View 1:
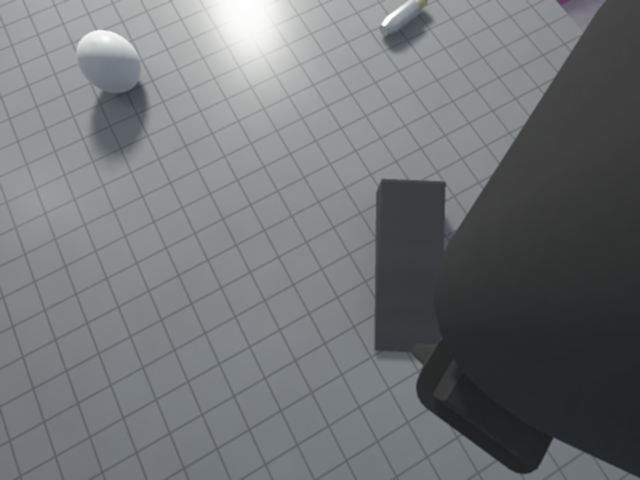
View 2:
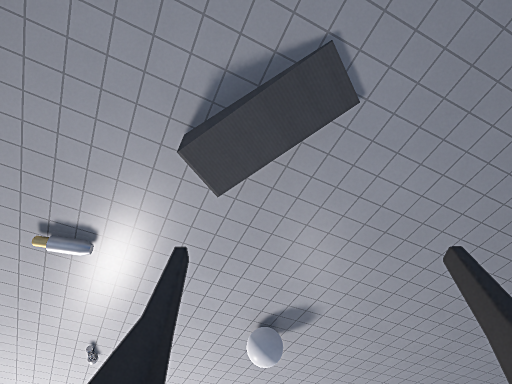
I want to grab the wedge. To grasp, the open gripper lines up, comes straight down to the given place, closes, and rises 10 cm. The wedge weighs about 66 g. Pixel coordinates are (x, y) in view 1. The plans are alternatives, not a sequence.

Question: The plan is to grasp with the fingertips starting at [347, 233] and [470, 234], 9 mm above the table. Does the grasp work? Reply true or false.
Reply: true

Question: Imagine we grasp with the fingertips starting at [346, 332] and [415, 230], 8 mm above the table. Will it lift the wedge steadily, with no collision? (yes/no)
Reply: no

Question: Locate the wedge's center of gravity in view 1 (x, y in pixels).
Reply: [408, 245]
